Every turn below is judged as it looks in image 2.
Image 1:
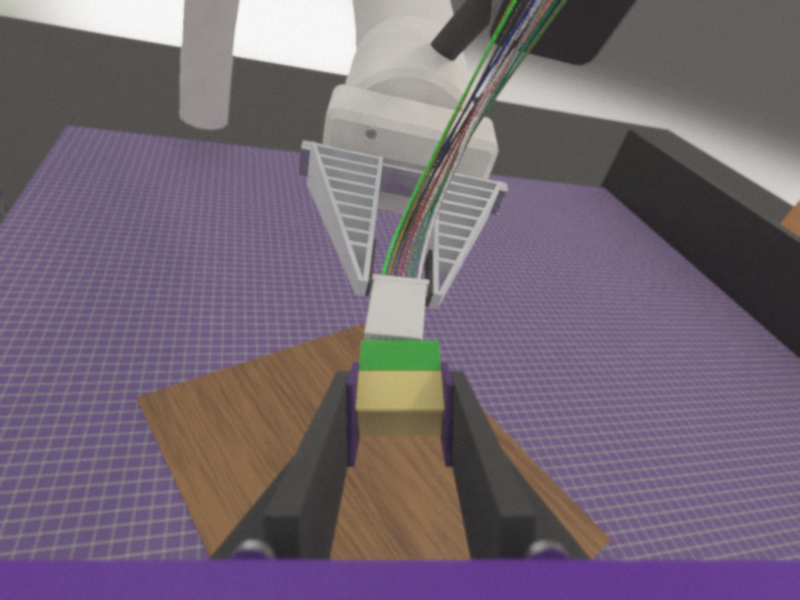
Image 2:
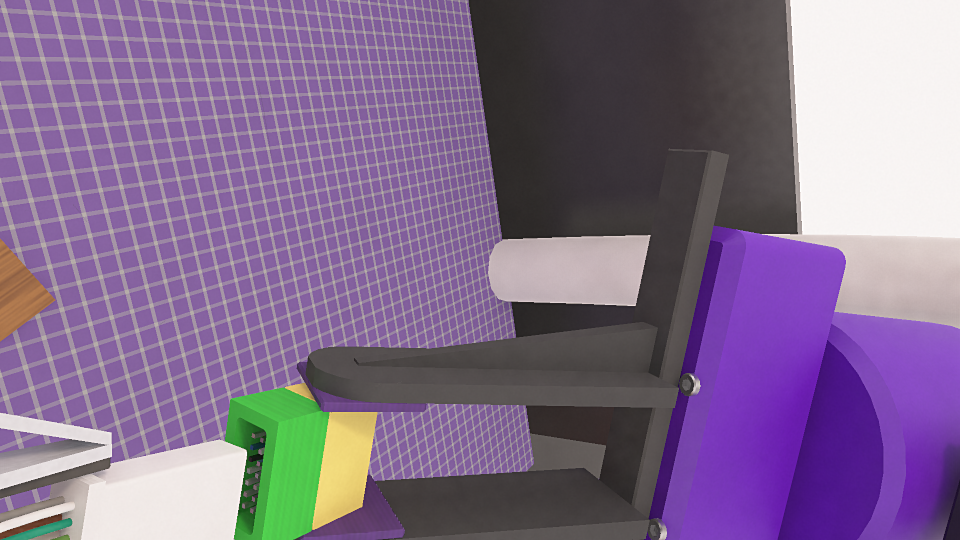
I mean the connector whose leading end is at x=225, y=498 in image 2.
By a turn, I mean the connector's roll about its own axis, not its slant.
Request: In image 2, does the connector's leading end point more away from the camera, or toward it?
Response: away
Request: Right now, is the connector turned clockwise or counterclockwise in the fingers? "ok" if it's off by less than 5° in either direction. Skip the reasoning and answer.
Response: clockwise
